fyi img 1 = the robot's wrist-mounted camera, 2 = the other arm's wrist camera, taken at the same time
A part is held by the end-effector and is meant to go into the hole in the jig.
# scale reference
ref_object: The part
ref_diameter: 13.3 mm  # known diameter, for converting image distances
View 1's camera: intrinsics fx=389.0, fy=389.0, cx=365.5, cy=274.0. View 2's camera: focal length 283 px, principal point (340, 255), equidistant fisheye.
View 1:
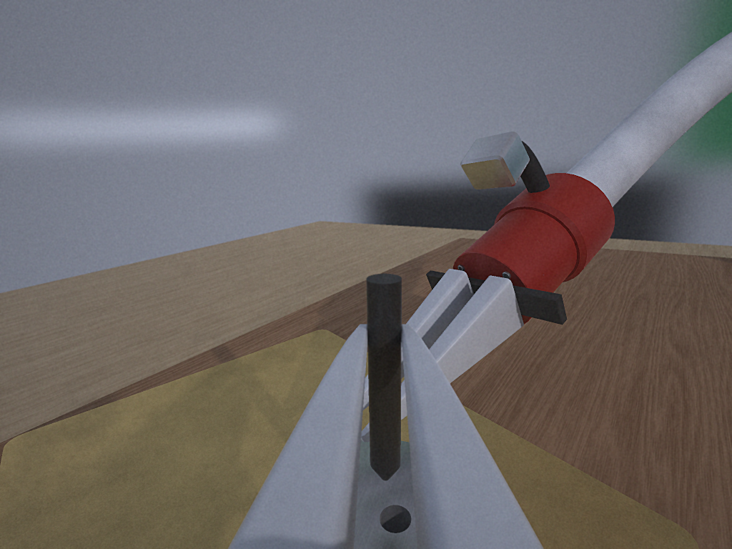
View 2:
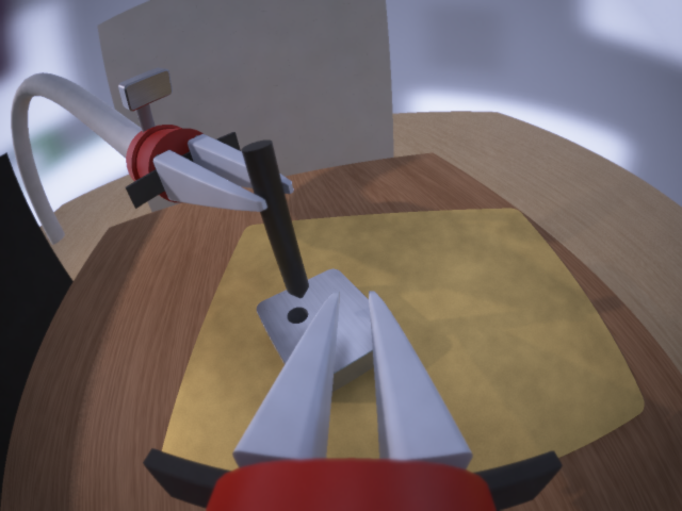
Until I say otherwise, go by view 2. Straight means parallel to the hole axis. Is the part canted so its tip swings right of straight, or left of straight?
Right
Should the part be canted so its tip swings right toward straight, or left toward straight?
Left
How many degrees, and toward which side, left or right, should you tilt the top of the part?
2.0 degrees, right
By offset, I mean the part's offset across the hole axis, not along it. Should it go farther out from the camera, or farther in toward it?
Farther out from the camera, 2.1 mm.
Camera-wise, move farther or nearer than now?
Farther
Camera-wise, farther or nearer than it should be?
Nearer
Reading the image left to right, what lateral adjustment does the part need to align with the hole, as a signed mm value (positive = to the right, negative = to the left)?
-5.3 mm
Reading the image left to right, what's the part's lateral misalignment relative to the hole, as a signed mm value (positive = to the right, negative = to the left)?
+5.3 mm
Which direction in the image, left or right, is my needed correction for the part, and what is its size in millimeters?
Left, 5.3 mm
